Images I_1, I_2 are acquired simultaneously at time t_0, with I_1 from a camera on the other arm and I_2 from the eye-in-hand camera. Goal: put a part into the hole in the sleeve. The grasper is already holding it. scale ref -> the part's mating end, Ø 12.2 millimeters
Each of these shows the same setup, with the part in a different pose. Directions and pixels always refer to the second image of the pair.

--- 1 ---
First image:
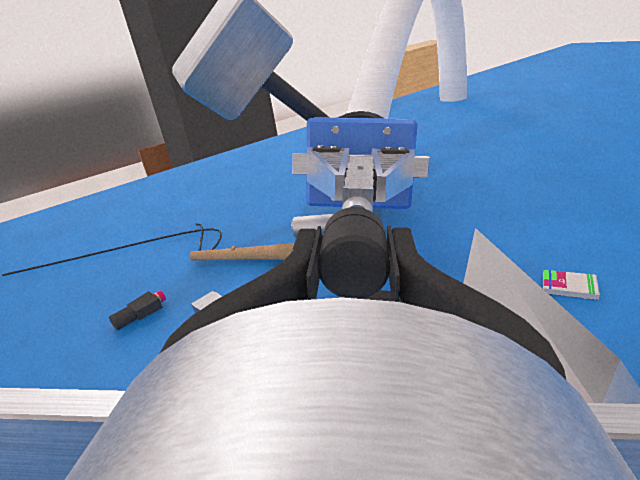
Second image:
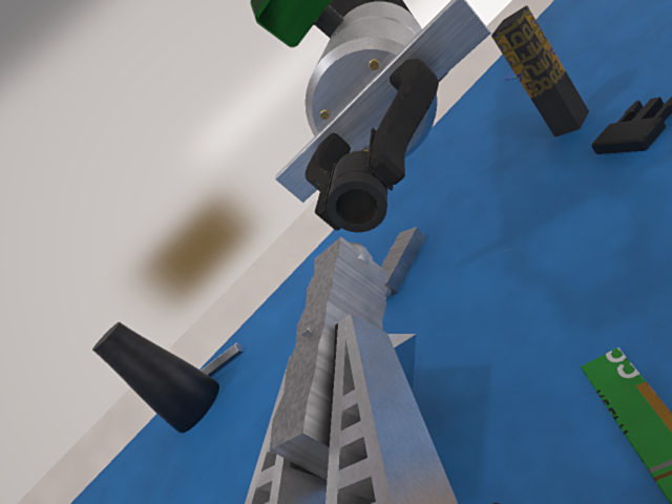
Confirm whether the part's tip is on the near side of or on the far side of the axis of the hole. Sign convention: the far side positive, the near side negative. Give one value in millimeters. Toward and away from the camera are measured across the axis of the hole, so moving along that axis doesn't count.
1.5

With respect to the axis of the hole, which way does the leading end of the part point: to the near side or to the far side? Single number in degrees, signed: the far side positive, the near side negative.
-1

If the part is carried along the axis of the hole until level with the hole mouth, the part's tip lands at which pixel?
(358, 211)

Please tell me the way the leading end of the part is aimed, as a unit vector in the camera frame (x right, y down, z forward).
[0.14, -0.63, 0.77]

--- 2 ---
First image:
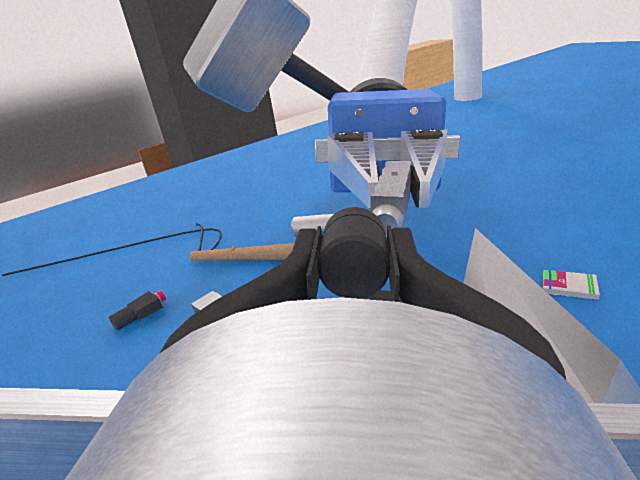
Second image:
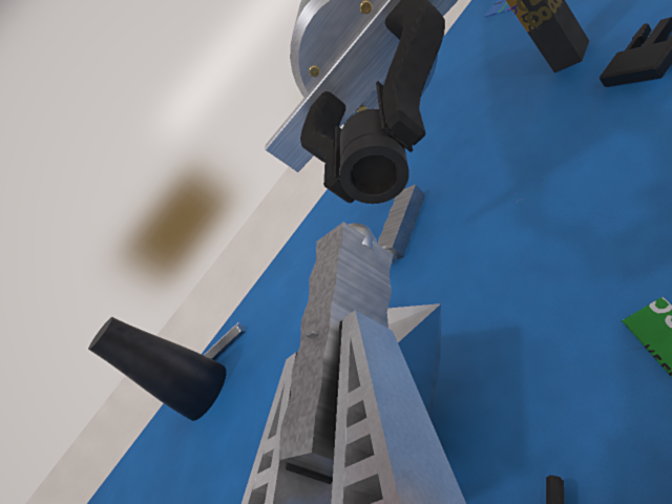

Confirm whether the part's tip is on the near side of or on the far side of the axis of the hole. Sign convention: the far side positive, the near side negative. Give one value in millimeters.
9.2

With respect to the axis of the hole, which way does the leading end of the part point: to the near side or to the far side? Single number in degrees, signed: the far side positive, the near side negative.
-7

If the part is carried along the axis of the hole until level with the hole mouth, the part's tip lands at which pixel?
(355, 202)

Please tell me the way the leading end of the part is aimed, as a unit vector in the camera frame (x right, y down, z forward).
[0.12, -0.77, 0.63]

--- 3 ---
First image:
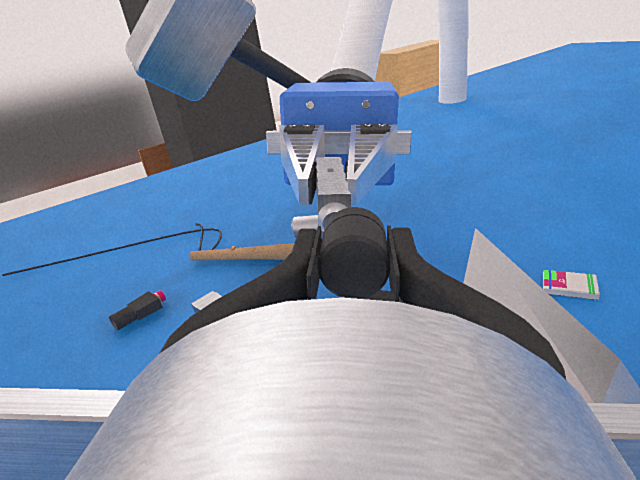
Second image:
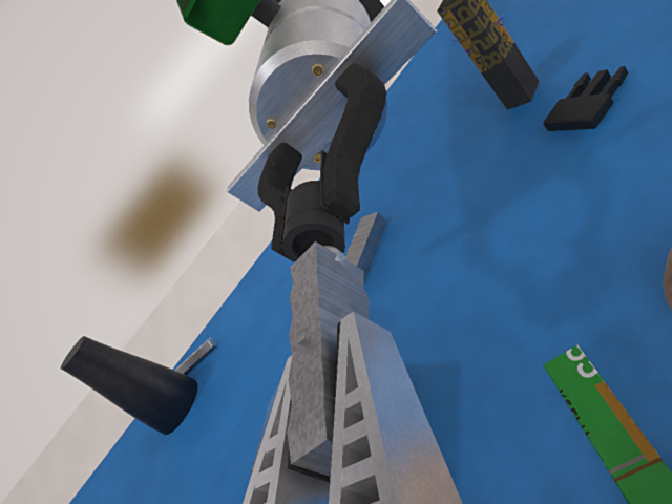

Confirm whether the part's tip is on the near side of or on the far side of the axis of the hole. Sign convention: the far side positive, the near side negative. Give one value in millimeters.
-5.6

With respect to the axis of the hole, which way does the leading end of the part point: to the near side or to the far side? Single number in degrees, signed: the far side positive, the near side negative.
5

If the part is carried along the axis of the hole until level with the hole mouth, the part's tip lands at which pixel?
(326, 234)

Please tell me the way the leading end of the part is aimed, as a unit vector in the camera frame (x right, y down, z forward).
[-0.06, -0.63, 0.77]
